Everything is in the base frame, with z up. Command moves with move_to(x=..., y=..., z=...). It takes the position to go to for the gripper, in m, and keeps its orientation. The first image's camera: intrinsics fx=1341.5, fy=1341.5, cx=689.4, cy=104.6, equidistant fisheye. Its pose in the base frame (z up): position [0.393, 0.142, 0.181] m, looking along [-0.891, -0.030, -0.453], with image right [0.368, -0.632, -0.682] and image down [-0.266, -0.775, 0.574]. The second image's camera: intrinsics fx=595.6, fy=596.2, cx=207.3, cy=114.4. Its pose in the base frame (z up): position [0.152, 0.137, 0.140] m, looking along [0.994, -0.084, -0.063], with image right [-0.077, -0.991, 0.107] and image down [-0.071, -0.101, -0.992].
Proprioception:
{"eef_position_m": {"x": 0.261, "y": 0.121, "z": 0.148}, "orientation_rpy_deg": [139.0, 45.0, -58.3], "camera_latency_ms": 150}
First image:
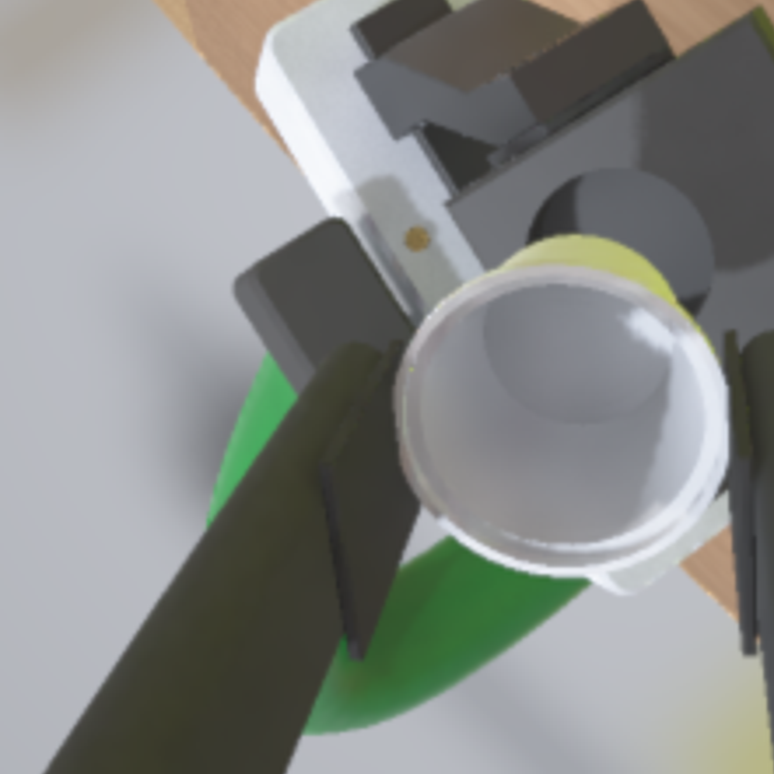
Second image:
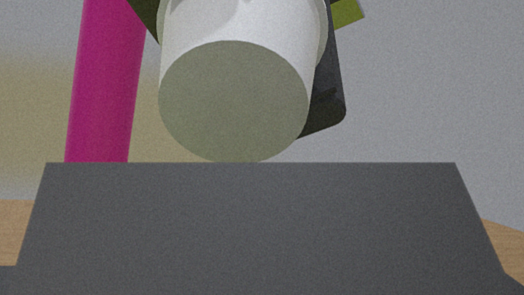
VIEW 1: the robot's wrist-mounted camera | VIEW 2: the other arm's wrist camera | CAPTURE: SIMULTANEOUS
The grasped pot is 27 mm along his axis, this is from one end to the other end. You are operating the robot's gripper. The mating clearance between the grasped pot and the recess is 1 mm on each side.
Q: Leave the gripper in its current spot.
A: move_to(x=0.261, y=0.121, z=0.148)
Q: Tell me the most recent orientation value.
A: [139.0, 45.0, -58.3]
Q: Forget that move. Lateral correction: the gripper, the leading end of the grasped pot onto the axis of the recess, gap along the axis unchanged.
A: move_to(x=0.262, y=0.122, z=0.147)
